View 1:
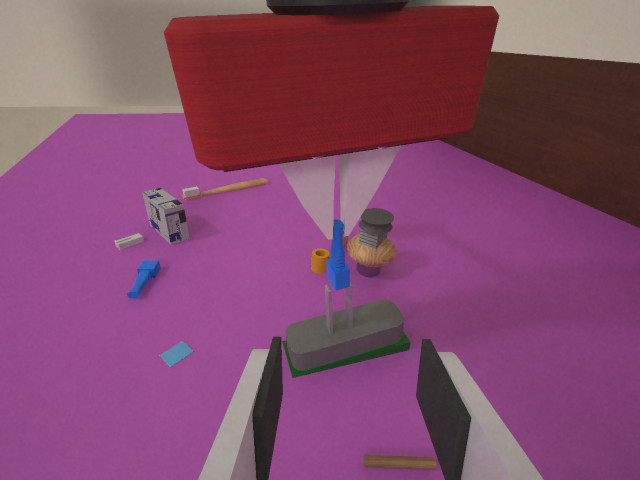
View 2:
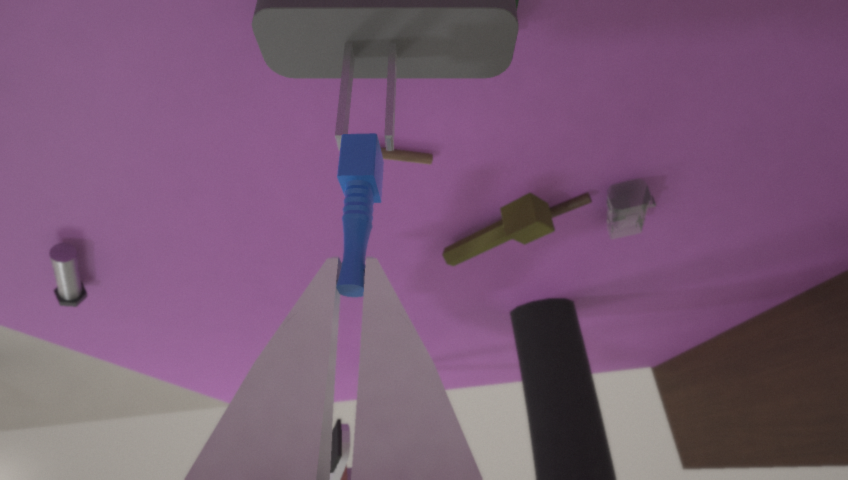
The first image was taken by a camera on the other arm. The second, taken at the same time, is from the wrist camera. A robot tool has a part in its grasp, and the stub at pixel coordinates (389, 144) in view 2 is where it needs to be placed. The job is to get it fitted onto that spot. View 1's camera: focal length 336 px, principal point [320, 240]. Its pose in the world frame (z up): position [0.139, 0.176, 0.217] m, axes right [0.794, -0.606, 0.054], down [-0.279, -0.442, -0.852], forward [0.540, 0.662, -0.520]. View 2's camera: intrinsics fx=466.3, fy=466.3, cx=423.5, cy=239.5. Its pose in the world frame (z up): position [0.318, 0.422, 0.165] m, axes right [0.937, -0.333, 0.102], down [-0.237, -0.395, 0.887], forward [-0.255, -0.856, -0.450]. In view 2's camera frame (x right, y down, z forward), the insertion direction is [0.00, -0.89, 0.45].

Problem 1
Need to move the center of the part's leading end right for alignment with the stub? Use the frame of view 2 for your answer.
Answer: yes
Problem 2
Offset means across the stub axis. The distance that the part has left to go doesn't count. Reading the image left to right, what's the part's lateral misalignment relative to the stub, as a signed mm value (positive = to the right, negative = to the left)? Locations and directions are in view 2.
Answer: -8 mm
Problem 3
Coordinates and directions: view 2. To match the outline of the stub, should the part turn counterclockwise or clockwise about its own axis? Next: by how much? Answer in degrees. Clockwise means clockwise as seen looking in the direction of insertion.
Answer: clockwise, 3°
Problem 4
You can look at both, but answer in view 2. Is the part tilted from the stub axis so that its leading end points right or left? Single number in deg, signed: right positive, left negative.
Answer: 1
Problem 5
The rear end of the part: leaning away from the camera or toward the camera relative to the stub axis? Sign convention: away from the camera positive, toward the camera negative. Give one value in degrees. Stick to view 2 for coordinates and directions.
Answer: 1
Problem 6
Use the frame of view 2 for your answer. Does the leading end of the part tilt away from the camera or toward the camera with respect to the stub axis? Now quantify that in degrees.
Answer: toward, 1°
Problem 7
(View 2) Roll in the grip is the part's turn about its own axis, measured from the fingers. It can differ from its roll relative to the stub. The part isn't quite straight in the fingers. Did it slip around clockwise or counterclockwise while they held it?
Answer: It slipped around counterclockwise, 3 degrees.
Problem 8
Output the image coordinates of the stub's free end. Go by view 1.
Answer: [349, 282]
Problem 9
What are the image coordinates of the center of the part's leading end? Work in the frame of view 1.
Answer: [338, 281]
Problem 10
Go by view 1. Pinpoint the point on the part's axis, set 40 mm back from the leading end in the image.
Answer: [336, 234]
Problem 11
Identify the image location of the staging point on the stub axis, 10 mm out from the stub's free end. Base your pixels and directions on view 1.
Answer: [349, 271]
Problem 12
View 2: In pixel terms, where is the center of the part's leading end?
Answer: [363, 148]
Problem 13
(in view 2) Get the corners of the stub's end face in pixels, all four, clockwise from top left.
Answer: [386, 138], [390, 138], [391, 150], [387, 150]
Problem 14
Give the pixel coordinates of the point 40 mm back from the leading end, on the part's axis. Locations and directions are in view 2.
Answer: [353, 264]
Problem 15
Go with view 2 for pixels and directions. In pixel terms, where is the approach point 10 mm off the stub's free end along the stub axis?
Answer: [388, 170]
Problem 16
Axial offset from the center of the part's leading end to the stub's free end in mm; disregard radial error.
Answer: 2 mm
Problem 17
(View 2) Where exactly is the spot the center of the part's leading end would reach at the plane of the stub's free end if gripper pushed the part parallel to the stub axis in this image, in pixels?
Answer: [364, 143]
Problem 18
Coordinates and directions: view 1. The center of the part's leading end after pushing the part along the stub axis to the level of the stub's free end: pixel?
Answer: [338, 284]
